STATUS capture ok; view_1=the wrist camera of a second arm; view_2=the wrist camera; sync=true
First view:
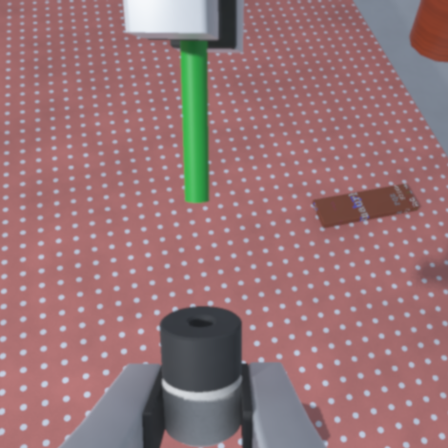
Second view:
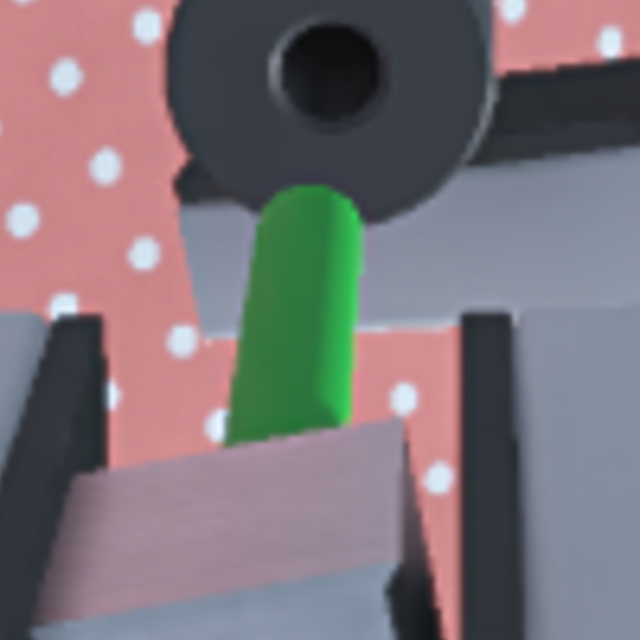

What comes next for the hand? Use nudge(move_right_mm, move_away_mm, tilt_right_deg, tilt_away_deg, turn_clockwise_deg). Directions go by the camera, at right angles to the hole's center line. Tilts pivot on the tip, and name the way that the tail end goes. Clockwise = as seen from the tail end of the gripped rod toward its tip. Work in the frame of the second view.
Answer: nudge(0.0, -0.2, 0, 0, 0)
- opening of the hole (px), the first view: [201, 320]
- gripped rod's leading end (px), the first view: [197, 200]
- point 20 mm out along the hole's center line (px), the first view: [198, 216]
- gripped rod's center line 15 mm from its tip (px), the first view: [195, 108]
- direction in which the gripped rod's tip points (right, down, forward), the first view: [-0.03, 0.94, 0.35]
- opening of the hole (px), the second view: [330, 74]
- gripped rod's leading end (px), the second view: [309, 235]
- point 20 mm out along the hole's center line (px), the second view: [311, 208]
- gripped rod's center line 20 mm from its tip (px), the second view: [287, 421]
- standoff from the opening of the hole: 22.7 mm
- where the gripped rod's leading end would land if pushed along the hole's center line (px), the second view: [330, 79]
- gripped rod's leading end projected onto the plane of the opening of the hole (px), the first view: [199, 320]
